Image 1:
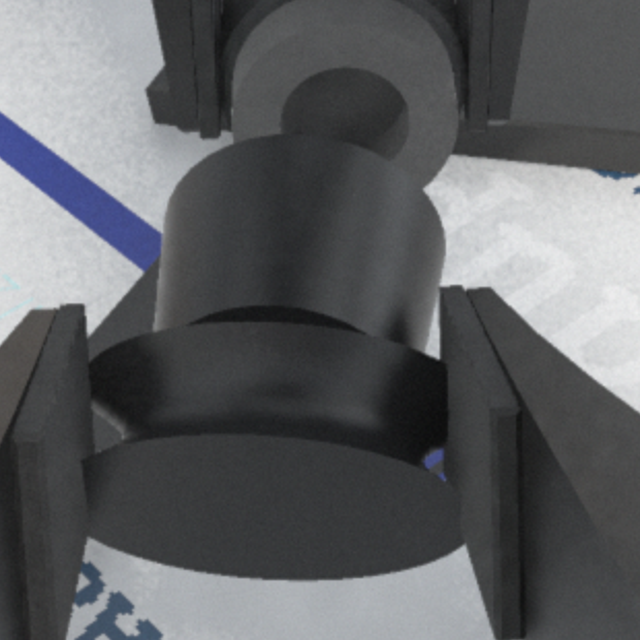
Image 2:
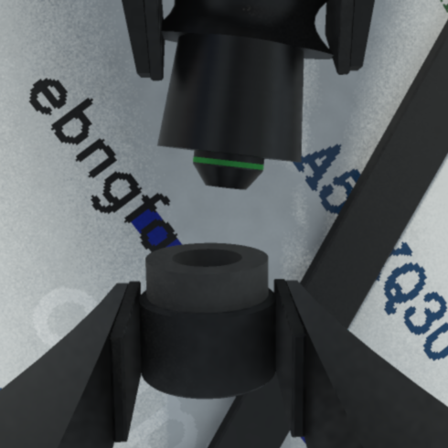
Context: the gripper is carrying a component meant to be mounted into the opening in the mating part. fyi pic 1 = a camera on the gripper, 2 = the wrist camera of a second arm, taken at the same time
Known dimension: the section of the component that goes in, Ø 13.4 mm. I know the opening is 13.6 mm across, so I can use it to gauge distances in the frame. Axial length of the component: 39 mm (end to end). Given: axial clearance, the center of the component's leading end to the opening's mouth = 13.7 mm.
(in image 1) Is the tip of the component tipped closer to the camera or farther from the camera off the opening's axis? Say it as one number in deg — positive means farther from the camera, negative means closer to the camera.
-8.3
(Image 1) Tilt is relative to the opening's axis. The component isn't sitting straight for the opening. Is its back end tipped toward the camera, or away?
Away
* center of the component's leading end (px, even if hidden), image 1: [311, 197]
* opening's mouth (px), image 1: [345, 123]
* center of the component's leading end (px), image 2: [225, 187]
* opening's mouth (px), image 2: [207, 257]
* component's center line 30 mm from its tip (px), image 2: [243, 26]
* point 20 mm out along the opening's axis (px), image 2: [205, 154]
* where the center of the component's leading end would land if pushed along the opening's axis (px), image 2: [226, 257]
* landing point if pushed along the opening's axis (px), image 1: [309, 124]
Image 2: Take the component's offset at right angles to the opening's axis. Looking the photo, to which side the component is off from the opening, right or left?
Right
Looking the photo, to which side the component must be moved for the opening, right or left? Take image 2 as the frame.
Left
